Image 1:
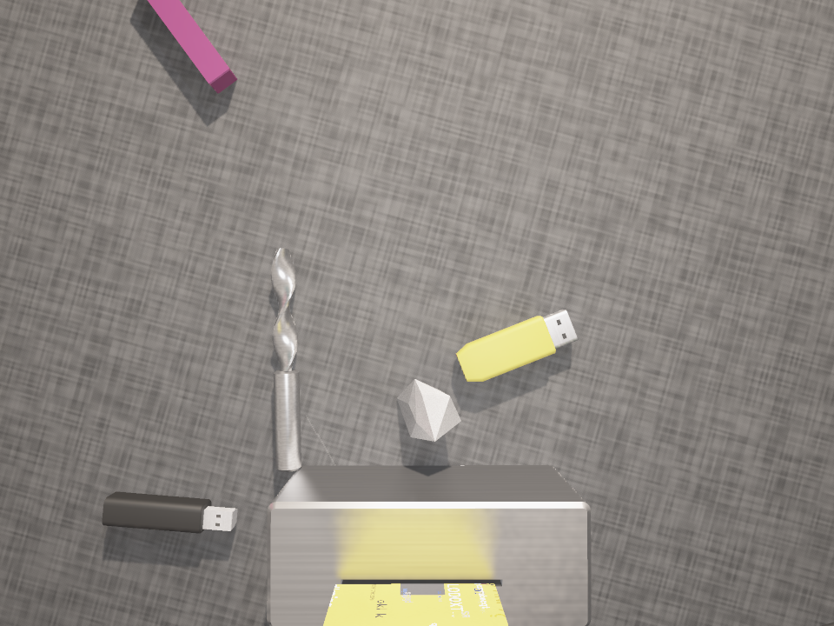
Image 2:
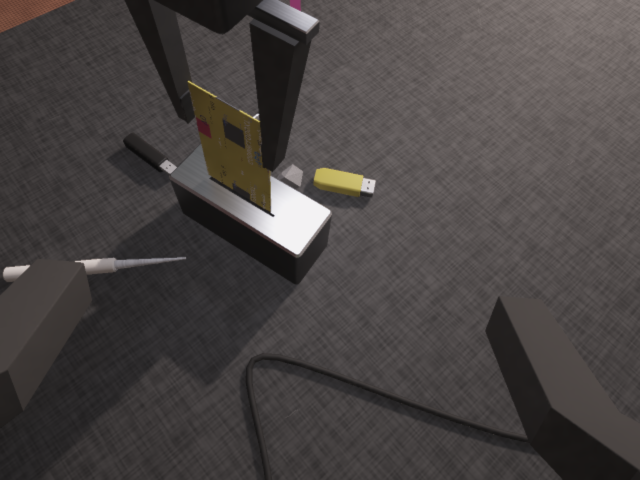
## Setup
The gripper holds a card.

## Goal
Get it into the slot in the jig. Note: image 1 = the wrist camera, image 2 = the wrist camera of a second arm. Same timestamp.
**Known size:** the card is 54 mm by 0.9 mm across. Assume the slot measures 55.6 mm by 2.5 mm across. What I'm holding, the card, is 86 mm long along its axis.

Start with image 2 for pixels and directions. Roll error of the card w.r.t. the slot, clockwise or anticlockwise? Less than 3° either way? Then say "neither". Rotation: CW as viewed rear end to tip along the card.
neither
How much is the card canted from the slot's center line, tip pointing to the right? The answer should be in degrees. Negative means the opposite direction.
-1
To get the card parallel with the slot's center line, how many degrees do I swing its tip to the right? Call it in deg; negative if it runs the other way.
1
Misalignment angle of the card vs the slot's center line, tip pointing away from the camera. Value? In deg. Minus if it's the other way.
-1
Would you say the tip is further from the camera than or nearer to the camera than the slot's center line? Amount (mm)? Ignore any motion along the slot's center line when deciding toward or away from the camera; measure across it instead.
Further, 1.9 mm
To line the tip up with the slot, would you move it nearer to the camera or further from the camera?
Nearer
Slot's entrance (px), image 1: [421, 583]
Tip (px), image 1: [415, 585]
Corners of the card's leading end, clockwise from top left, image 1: [339, 583], [490, 583], [490, 586], [339, 586]
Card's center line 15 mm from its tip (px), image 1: [415, 606]
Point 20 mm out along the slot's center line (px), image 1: [422, 613]
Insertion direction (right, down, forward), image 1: [0.00, 0.01, 1.00]
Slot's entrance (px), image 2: [241, 196]
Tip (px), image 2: [239, 192]
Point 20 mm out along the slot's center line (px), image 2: [239, 180]
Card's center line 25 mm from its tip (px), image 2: [236, 171]
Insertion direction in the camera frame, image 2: [-0.06, 0.45, 0.89]
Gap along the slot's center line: 2.4 mm
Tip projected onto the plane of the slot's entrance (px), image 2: [239, 194]
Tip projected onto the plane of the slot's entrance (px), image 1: [415, 581]
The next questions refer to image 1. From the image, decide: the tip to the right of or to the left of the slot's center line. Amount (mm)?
Left, 2.2 mm
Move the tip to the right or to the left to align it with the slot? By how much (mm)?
Right, 2.2 mm
